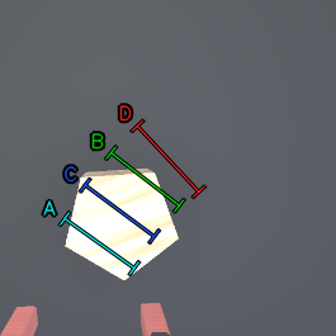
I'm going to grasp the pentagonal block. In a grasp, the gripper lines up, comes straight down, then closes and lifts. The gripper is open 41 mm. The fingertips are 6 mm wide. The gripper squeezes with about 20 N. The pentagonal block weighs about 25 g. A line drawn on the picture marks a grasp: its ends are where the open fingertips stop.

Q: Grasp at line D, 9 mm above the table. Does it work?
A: No
